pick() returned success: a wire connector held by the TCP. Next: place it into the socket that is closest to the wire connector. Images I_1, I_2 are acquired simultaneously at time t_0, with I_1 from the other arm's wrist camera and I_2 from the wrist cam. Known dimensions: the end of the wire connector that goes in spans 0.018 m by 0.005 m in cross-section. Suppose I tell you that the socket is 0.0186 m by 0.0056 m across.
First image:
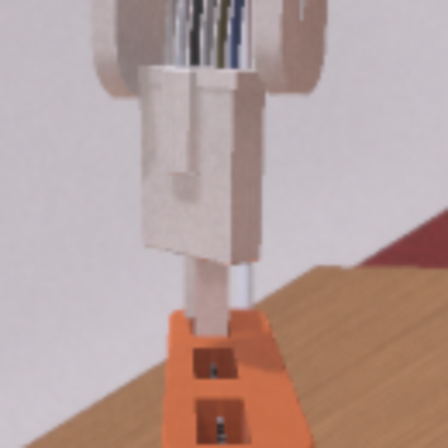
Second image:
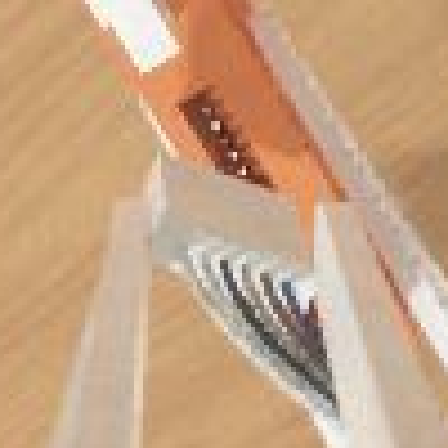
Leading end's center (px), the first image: [199, 253]
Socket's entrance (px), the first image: [214, 363]
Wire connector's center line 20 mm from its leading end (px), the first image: [200, 89]
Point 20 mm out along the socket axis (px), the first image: [216, 208]
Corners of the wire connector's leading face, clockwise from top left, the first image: [142, 245], [171, 241], [260, 261], [229, 266]
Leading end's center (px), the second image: [219, 191]
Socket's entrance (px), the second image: [229, 151]
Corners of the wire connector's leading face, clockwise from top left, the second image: [159, 150], [292, 196], [277, 231], [145, 185]
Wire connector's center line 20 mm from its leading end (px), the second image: [232, 257]
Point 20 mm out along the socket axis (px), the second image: [238, 201]
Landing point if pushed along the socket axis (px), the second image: [214, 156]
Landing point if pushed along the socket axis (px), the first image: [198, 362]
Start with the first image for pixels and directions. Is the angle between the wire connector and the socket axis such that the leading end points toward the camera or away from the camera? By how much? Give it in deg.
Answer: Away, 3°
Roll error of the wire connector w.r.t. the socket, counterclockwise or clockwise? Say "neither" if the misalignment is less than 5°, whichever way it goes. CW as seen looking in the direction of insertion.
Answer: Counterclockwise
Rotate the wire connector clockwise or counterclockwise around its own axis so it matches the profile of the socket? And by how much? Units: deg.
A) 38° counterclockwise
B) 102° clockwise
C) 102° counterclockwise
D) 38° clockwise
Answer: D
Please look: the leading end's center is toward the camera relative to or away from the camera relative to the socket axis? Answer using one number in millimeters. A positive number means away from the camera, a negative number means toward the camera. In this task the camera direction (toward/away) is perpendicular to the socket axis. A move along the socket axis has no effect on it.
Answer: 0
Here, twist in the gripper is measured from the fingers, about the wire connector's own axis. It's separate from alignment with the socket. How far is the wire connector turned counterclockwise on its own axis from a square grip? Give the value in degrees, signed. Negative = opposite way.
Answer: -21
